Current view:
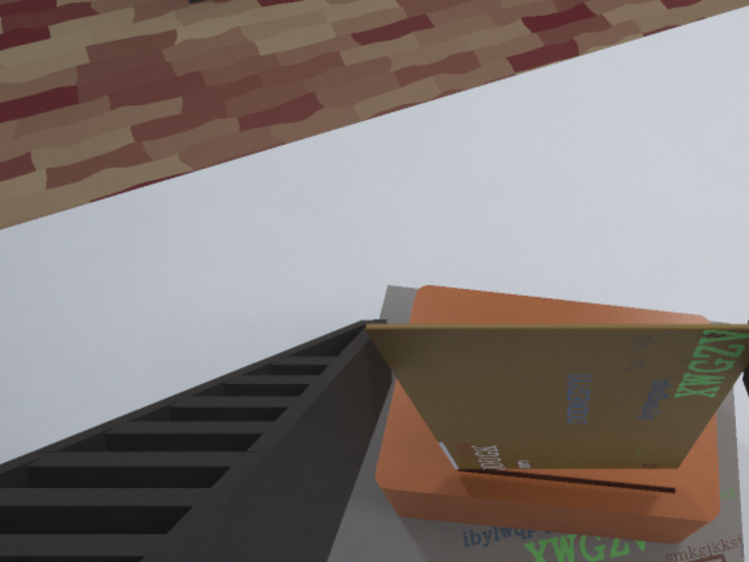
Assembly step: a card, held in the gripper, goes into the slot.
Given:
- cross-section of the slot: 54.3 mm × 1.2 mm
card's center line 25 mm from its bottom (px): (566, 441)
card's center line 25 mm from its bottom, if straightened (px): (577, 437)
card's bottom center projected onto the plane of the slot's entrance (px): (564, 472)
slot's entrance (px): (567, 479)
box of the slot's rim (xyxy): [461, 466, 670, 492]
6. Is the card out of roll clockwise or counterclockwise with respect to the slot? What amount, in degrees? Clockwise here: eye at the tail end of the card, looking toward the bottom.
5° counterclockwise
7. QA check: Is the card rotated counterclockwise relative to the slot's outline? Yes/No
Yes
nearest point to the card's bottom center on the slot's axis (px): (569, 474)
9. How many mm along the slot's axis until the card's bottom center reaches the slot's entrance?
Can't tell exactly from nearly end-on: about 0 to 14 mm. A side view would settle it.
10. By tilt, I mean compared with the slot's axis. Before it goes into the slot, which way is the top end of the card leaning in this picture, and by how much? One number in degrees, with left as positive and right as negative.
5°
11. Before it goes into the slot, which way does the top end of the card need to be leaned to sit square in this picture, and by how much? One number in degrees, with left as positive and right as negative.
-5°
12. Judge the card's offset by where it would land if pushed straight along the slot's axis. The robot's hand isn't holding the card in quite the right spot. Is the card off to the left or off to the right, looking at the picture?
It's off to the left.
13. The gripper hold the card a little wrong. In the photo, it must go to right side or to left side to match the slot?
Right side
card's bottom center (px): (566, 467)
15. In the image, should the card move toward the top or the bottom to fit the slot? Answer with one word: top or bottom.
bottom
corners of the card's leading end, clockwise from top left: (461, 465), (671, 465), (671, 469), (461, 469)
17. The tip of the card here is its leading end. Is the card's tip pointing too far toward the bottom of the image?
No
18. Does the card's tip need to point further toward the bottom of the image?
Yes
